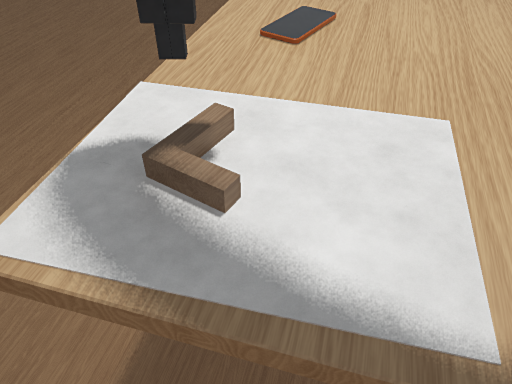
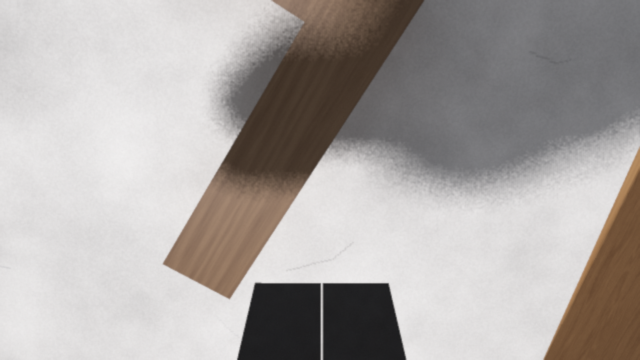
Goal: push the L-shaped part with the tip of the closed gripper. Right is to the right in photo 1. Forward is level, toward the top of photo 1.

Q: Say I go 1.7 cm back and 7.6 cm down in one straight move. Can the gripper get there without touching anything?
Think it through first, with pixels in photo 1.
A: Path of the gripper's tip: (173, 56) to (180, 136)
Height above the table: 9.6 cm to 2.0 cm
After 7.2 cm, a finger hits the L-shaped part at (180, 127).
Answer: No
